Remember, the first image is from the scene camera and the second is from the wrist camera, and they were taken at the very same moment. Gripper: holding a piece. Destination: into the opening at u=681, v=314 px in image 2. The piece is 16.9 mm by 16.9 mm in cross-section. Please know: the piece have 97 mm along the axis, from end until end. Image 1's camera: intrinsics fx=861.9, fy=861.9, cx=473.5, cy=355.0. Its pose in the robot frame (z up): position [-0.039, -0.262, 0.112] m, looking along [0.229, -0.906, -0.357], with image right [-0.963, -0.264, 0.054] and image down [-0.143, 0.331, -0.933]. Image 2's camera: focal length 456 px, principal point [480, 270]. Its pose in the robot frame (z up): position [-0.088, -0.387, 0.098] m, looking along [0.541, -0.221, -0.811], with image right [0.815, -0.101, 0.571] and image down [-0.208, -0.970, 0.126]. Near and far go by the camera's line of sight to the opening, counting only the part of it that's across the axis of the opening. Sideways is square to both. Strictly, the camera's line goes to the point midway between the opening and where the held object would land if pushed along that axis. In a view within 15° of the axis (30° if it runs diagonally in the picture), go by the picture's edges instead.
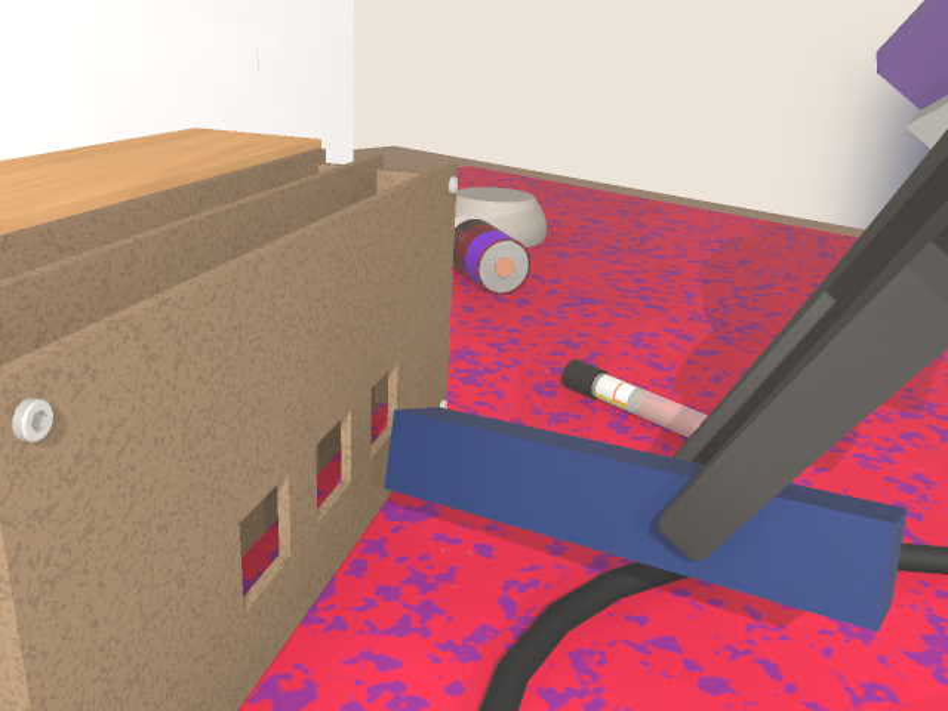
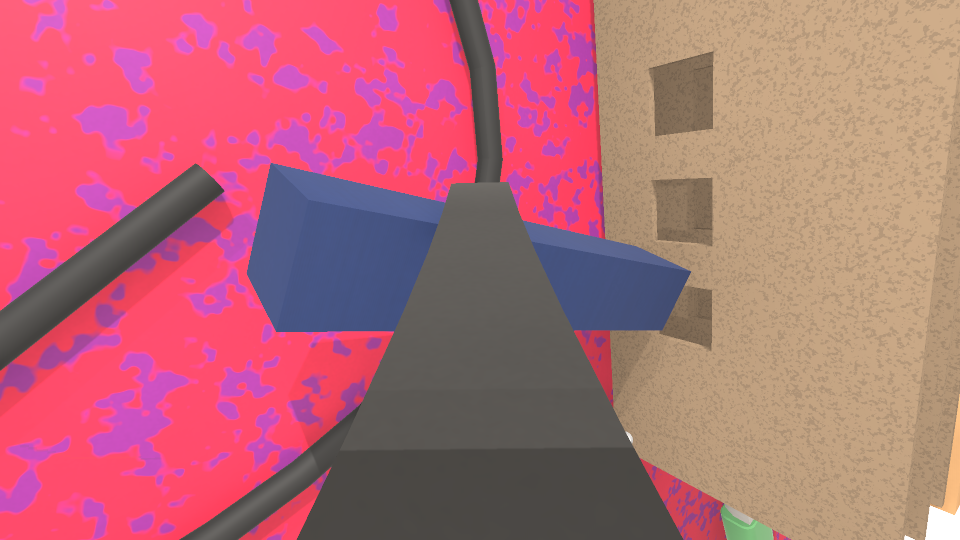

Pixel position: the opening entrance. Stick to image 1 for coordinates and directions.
[384, 409]
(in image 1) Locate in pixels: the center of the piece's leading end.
[412, 446]
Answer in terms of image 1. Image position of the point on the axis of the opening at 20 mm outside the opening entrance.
[467, 422]
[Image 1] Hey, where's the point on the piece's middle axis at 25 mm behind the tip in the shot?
[510, 470]
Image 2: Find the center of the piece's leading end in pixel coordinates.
[648, 287]
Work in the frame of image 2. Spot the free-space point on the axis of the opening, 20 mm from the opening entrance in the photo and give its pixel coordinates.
[636, 335]
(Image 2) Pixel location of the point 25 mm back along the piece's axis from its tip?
[594, 280]
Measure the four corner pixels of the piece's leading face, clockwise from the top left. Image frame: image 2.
[636, 246], [691, 271], [662, 330], [611, 300]
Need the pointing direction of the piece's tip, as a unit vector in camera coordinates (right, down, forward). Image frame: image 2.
[0.75, 0.09, 0.66]
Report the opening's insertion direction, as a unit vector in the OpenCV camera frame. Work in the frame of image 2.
[0.81, -0.22, 0.54]
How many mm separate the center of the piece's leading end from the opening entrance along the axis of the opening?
10.4 mm
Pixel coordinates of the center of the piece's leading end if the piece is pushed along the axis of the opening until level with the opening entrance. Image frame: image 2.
[671, 278]
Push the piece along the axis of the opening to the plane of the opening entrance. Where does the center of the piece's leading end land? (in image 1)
[368, 438]
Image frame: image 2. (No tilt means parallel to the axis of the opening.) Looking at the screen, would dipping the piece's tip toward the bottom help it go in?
No
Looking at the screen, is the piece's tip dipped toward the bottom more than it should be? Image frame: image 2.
Yes
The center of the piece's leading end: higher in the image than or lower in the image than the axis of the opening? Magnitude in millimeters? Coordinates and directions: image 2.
10.3 mm higher
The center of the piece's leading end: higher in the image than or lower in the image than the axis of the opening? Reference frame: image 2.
higher
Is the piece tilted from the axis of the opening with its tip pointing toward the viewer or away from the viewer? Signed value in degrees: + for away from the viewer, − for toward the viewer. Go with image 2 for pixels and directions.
14.5
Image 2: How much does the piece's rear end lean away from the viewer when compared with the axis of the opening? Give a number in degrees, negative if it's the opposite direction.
-14.5
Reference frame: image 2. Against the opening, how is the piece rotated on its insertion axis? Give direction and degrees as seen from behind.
Clockwise 17.6°
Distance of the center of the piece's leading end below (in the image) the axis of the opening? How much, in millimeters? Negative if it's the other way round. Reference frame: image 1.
7.2
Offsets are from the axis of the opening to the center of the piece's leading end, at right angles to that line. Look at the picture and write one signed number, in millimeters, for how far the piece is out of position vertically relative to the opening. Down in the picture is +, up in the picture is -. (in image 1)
+7.2 mm
